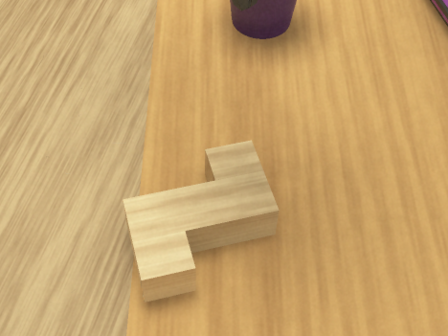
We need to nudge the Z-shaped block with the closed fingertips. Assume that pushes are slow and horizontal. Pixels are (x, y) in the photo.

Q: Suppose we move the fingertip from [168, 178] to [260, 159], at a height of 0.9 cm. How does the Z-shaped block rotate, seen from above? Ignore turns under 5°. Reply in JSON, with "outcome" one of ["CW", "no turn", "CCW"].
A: {"outcome": "CW"}
